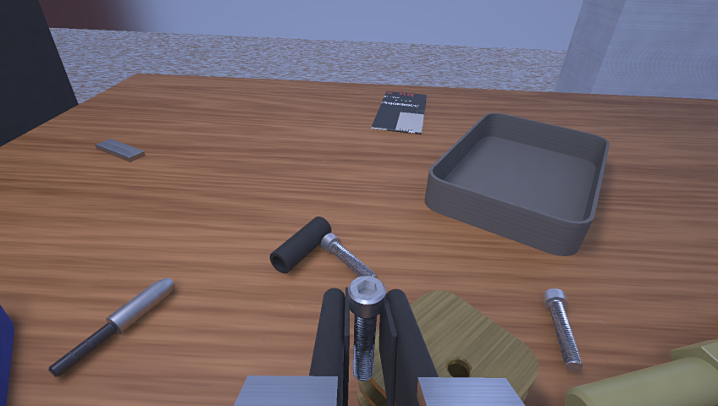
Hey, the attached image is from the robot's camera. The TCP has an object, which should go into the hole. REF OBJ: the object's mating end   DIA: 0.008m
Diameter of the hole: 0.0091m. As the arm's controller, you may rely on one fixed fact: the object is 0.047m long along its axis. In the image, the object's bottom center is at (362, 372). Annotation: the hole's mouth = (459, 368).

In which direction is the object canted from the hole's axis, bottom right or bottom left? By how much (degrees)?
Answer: Right, 1°

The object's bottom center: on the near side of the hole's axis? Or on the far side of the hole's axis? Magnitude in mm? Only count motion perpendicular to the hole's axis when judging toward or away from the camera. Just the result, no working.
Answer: Near side, 15 mm

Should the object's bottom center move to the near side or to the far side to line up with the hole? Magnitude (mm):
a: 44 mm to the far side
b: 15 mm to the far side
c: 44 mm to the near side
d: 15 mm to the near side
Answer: b

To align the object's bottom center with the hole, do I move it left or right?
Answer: Right

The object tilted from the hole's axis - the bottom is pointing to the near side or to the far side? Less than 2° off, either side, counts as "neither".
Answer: neither
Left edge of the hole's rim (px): (448, 365)
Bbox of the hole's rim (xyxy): [448, 358, 470, 378]
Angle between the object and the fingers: 63°
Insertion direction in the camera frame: [-0.03, 0.83, 0.56]
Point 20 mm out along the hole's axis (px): (468, 337)
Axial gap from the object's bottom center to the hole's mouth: 2 mm
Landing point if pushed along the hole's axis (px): (362, 375)
